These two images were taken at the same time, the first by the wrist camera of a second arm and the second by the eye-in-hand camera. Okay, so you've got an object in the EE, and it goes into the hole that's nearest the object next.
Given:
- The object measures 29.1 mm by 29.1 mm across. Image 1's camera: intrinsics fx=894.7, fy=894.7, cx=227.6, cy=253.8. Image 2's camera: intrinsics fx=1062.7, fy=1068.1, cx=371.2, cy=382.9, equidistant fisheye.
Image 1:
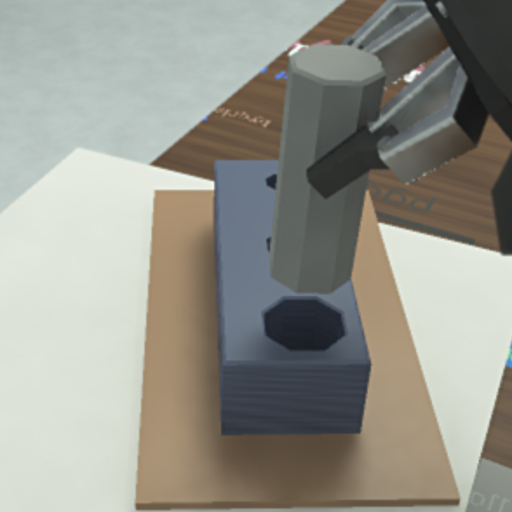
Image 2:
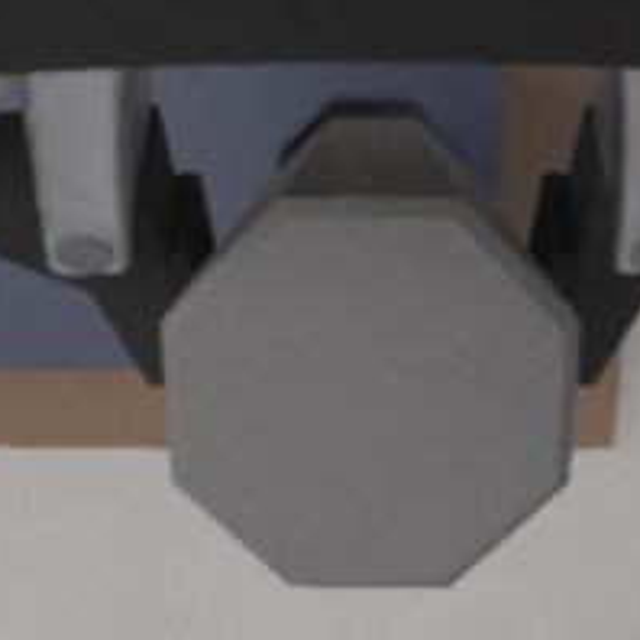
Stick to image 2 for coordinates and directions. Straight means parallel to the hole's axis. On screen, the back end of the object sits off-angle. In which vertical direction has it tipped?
Up
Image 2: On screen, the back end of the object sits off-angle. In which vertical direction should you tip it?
Down
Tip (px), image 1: (309, 271)
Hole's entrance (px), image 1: (304, 322)
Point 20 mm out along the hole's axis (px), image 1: (307, 281)
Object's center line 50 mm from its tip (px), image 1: (325, 152)
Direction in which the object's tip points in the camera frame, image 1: [-0.06, 0.81, 0.59]
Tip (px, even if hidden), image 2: (372, 218)
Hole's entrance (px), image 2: (372, 189)
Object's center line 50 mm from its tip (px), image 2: (371, 299)
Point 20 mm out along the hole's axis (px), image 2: (372, 212)
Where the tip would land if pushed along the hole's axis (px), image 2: (372, 189)
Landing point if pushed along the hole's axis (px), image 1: (304, 322)
